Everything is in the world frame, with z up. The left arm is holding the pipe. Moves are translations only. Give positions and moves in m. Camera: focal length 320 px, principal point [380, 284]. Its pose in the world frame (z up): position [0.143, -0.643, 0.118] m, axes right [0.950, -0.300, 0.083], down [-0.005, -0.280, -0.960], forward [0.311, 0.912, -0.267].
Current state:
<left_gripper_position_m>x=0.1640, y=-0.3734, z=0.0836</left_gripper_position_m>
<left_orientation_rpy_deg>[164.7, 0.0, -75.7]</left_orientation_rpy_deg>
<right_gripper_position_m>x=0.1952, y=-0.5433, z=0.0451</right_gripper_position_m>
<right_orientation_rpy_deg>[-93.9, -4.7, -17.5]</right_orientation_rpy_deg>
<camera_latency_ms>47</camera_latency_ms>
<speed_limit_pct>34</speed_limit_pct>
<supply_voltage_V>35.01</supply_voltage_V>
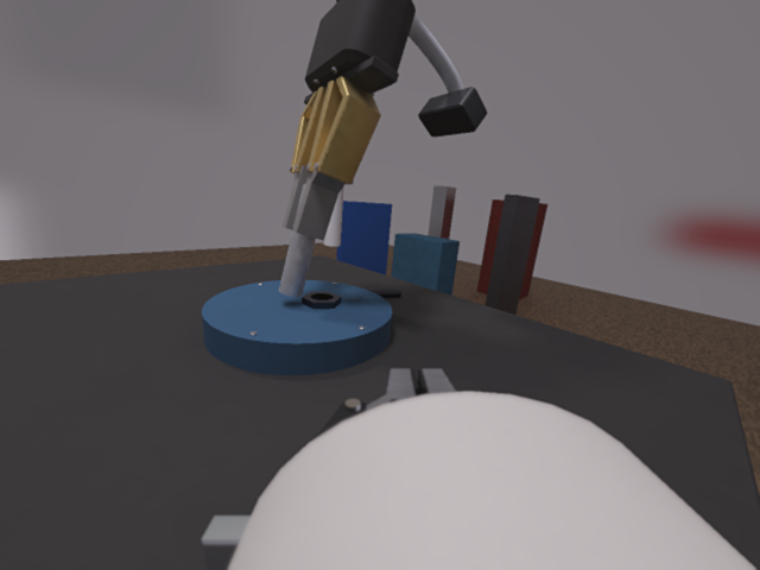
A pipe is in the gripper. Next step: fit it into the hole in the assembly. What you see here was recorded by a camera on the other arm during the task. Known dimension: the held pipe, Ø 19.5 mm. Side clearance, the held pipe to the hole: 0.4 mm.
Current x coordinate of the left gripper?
0.1640 m
